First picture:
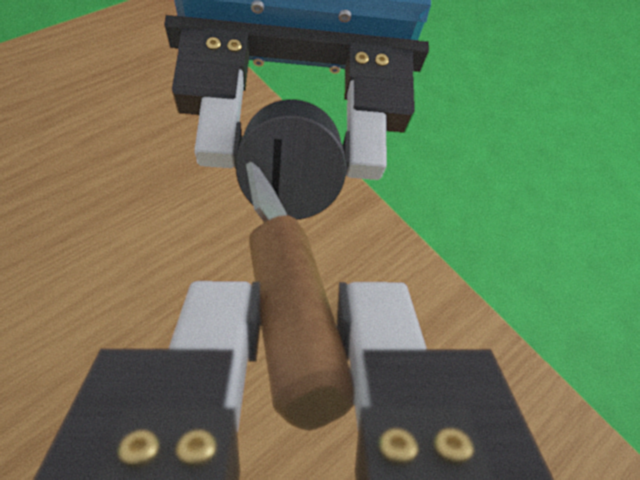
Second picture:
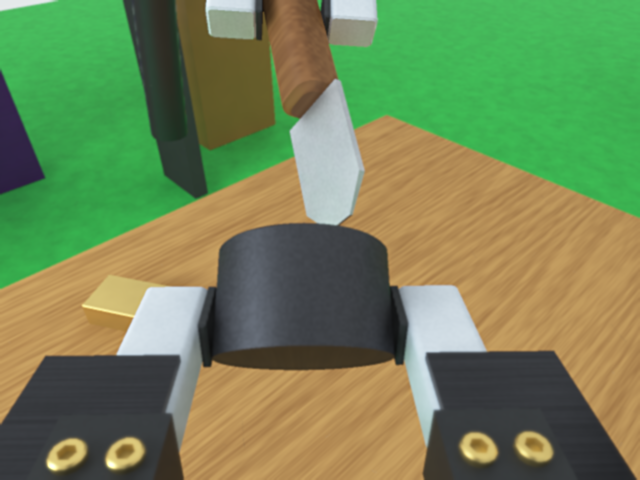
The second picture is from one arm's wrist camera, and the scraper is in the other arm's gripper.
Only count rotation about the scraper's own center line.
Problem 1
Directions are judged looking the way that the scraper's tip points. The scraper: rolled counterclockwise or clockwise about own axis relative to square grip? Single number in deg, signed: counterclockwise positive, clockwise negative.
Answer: 29

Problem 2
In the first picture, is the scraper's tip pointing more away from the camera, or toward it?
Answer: away
